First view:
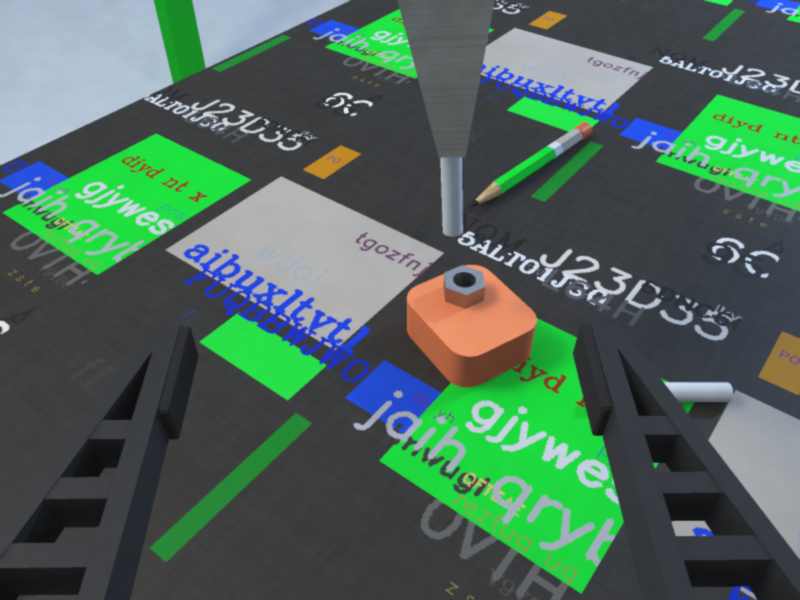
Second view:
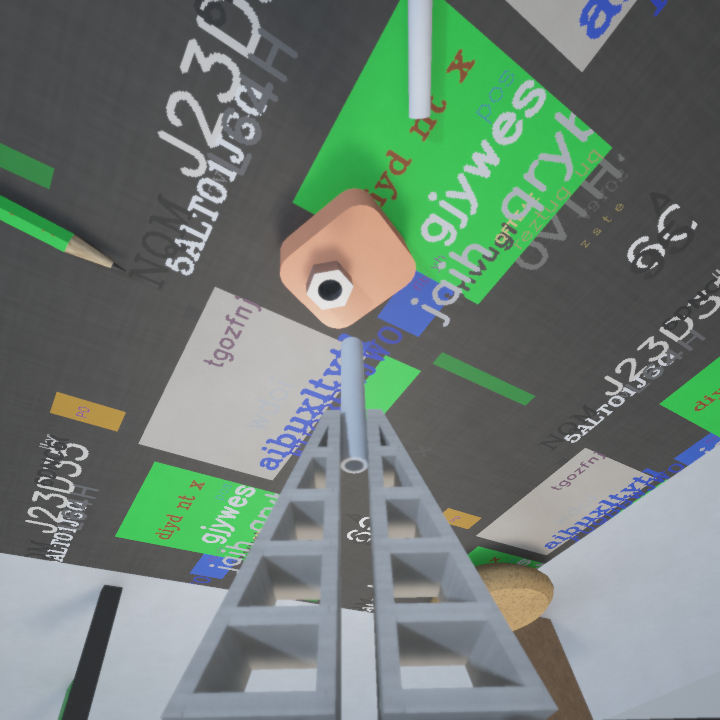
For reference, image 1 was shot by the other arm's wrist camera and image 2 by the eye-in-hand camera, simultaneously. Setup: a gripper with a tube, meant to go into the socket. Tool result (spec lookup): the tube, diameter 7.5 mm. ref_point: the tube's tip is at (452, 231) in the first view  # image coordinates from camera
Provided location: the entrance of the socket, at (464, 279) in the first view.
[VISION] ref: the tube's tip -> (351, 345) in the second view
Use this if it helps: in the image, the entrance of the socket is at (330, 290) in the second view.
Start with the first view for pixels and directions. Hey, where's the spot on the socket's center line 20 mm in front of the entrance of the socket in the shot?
(467, 241)
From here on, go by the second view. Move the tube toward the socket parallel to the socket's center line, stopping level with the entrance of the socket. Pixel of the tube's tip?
(343, 302)
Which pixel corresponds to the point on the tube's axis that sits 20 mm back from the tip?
(352, 386)
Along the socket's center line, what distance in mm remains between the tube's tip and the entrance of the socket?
28 mm
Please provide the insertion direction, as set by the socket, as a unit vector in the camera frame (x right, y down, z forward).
[-0.12, -0.62, 0.78]
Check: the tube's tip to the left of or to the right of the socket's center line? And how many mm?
4 mm right
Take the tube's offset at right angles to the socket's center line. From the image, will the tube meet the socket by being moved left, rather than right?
Yes
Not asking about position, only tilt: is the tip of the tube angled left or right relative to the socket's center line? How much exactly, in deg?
6.3° right
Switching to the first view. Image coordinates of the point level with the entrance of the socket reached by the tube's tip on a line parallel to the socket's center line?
(449, 287)
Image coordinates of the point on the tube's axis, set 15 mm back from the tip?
(451, 195)
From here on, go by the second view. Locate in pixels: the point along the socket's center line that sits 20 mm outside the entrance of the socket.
(334, 318)
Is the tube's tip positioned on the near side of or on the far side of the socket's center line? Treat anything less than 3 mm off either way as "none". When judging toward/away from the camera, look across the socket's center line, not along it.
far side
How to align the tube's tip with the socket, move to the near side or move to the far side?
near side
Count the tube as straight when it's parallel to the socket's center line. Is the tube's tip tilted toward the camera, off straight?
Yes.
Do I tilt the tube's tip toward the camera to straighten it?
No.
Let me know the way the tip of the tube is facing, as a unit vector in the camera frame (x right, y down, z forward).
[-0.01, -0.68, 0.73]
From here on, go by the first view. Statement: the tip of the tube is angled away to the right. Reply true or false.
true
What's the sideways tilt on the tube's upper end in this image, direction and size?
Left, 4.2°
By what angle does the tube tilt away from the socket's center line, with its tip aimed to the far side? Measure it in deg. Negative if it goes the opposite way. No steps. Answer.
-5.8
